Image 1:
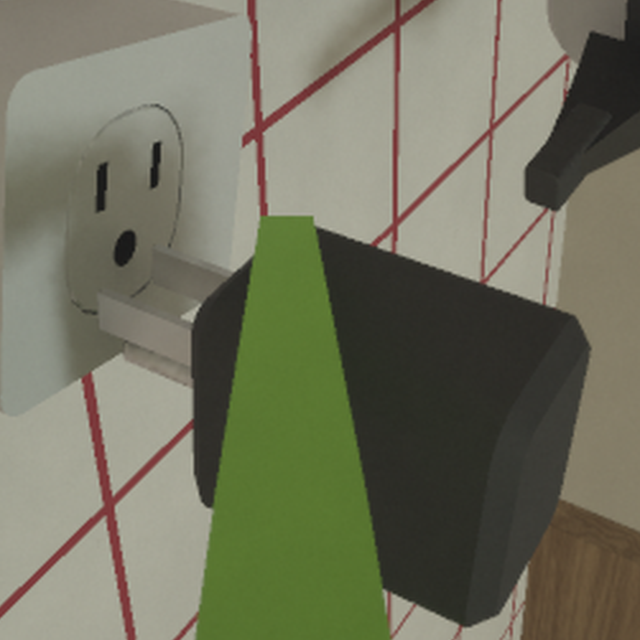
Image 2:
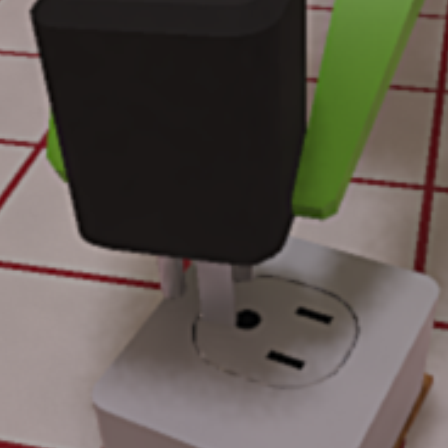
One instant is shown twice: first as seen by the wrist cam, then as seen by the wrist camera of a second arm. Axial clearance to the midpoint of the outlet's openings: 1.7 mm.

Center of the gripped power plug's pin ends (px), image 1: (128, 313)
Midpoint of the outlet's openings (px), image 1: (127, 210)
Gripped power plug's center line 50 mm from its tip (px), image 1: (444, 440)
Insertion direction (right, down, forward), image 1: [-0.87, -0.27, 0.41]
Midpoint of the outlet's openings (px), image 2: (275, 328)
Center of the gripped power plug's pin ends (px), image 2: (203, 296)
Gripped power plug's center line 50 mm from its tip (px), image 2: (177, 53)
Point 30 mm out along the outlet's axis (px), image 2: (276, 198)
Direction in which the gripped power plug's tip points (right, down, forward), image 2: [0.09, 0.69, 0.72]
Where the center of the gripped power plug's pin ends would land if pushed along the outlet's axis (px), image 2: (203, 302)
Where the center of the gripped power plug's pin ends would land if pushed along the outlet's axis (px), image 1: (119, 309)
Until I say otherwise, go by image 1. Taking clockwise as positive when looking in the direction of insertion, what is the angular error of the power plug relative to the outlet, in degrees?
-12°
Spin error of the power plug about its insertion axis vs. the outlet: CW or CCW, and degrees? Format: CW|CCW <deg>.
CCW 12
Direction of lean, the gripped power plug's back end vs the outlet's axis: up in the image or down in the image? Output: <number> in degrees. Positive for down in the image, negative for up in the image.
2
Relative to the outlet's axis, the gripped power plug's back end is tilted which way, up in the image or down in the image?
Down
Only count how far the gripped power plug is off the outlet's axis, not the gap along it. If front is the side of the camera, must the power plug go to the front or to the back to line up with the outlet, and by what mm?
To the front, 6.9 mm.
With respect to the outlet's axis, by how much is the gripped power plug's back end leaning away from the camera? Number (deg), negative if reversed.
1
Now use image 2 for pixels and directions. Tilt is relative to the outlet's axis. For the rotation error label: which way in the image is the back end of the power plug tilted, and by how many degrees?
Left, 2°
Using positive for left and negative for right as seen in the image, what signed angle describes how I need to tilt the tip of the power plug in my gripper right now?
2°
